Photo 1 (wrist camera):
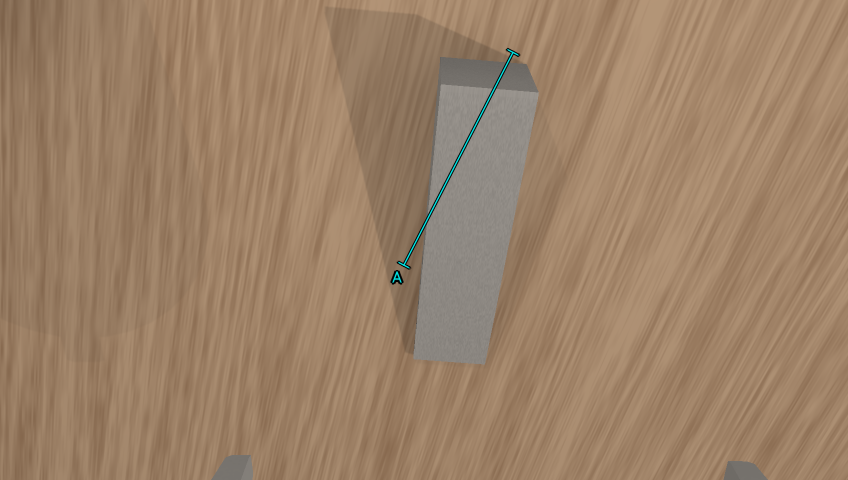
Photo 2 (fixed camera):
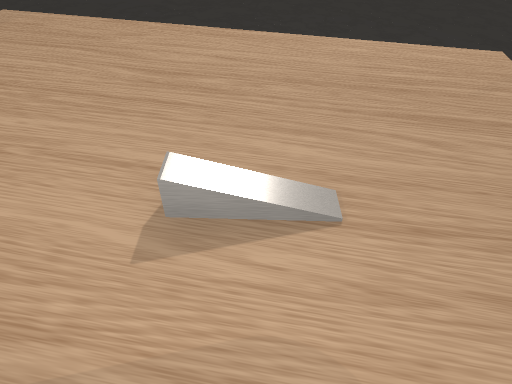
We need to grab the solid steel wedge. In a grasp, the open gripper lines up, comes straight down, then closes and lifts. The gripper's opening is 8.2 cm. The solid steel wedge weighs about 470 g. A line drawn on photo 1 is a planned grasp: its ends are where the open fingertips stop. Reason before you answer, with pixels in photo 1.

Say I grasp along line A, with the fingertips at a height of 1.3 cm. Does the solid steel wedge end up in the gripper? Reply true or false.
Open fingertips: (403, 265) and (512, 52)
Way in: clear.
The fingers overlap it by 2.0 cm from their tips.
They meet a corner or a slope.
That's too steep for friction to hold.
Answer: false
